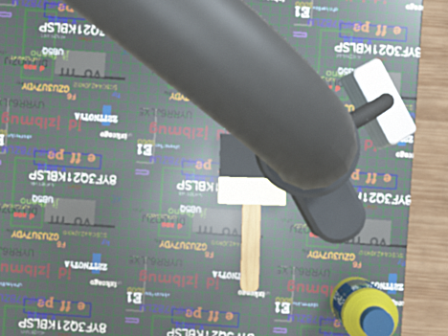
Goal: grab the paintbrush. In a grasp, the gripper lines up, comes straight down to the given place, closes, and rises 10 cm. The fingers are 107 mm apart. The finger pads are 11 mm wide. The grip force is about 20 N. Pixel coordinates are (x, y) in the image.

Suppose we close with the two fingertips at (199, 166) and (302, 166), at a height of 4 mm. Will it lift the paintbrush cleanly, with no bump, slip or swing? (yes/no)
yes
